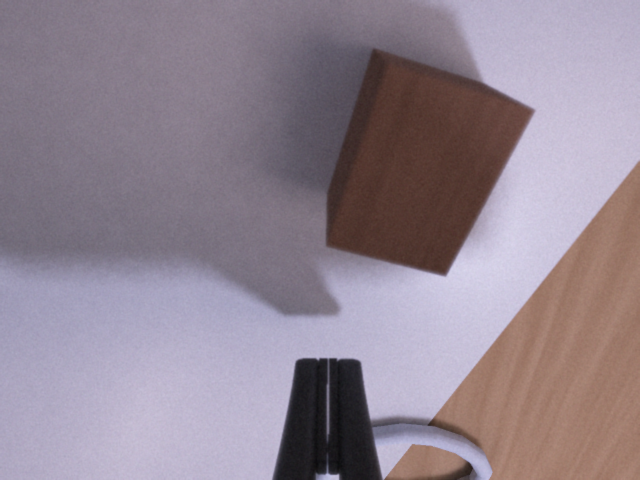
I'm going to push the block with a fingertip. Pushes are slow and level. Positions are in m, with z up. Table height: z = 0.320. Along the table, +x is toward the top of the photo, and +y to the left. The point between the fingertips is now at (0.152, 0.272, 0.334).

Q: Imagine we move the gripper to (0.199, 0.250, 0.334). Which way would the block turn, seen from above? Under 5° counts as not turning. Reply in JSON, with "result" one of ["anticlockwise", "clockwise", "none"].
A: {"result": "anticlockwise"}
